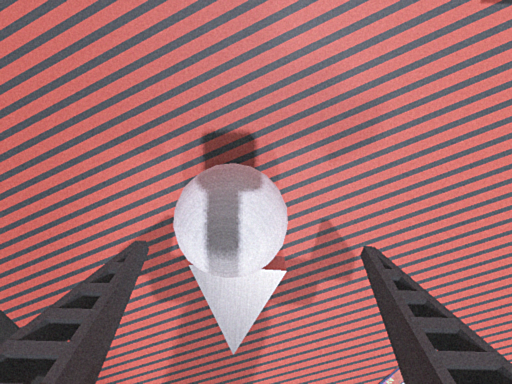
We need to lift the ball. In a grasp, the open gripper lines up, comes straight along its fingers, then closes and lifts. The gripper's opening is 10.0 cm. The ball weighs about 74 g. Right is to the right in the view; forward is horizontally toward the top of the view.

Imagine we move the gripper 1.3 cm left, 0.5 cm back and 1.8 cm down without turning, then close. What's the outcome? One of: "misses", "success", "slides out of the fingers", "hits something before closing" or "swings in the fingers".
success
